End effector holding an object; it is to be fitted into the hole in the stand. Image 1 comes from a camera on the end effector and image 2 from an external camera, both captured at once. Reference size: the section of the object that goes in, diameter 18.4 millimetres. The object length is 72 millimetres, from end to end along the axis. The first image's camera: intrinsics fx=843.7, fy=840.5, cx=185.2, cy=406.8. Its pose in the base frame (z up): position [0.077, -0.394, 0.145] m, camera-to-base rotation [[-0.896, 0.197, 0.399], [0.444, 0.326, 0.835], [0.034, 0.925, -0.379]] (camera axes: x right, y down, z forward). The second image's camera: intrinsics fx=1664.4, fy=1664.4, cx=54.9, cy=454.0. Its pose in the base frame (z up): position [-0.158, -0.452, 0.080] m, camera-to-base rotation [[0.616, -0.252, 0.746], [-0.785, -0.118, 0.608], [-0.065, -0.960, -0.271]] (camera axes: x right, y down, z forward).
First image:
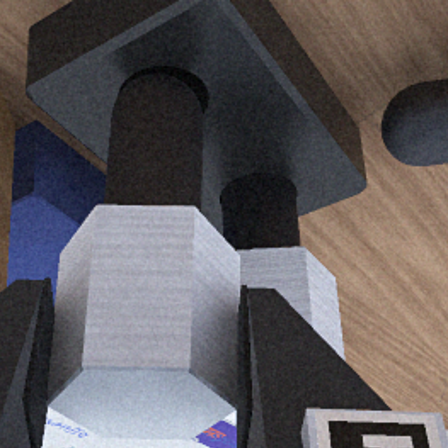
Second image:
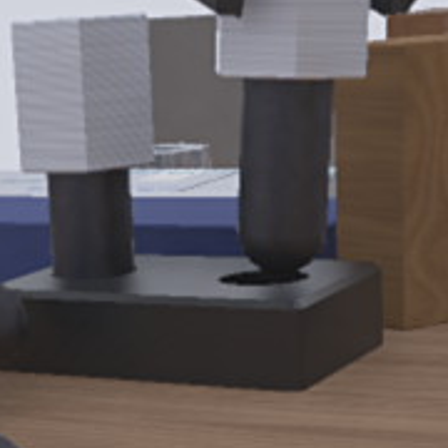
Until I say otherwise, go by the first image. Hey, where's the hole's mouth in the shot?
x=163, y=100
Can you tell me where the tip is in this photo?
x=159, y=88
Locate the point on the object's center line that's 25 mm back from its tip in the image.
x=153, y=187
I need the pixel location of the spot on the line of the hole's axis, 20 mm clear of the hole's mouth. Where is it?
x=165, y=178
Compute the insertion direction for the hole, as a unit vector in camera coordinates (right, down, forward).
[-0.03, -0.92, 0.38]
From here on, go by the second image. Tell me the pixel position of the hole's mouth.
x=263, y=277
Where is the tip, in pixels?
x=279, y=272
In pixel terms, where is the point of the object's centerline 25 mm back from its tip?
x=285, y=150
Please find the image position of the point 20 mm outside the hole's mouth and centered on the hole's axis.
x=260, y=182
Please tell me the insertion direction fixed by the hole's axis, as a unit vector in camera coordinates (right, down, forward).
[0.07, 0.96, 0.27]
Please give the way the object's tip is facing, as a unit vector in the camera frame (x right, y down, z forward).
[-0.01, 0.96, 0.28]
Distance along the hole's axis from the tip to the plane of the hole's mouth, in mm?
1.6 mm
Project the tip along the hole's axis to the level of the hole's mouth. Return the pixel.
x=279, y=280
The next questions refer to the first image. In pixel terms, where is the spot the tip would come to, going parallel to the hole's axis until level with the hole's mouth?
x=159, y=82
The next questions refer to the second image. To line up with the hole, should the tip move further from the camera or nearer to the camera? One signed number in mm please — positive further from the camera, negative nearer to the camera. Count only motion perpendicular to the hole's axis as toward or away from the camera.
3.8
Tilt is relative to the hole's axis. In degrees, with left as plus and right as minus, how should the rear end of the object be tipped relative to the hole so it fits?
+4°
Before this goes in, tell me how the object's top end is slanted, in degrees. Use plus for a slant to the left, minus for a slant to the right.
-4°
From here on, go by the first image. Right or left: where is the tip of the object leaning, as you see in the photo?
right
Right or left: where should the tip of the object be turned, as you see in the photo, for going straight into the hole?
left
